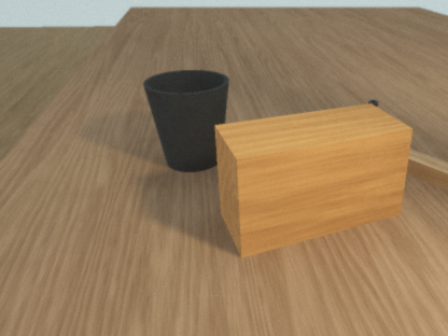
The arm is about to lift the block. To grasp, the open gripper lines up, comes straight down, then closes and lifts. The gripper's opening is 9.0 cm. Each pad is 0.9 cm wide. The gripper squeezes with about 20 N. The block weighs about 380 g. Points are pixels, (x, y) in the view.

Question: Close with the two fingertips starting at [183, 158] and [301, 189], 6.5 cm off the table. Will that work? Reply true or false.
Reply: false
